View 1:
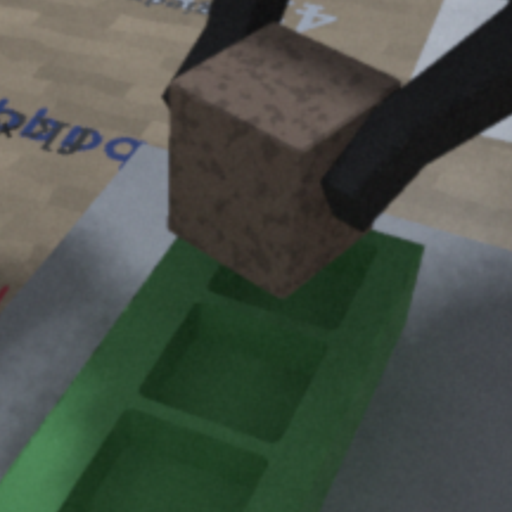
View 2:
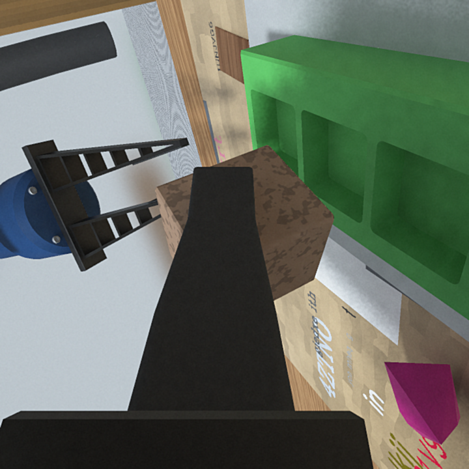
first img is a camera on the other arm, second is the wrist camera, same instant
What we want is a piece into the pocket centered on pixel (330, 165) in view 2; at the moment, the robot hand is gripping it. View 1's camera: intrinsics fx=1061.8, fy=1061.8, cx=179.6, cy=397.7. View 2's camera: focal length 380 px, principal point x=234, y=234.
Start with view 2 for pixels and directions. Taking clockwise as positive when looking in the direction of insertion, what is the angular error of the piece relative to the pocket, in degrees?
18°

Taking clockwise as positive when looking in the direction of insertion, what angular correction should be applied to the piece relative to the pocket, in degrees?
-18°

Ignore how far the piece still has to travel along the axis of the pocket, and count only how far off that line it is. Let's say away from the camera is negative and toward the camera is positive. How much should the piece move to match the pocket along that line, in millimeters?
-11.8 mm

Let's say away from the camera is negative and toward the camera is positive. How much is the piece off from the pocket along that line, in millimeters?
+11.8 mm

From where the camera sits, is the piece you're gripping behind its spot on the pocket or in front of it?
In front

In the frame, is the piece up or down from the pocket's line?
It's down from the line in the frame.

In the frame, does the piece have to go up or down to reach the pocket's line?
It has to go up in the frame.

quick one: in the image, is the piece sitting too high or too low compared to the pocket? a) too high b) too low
b
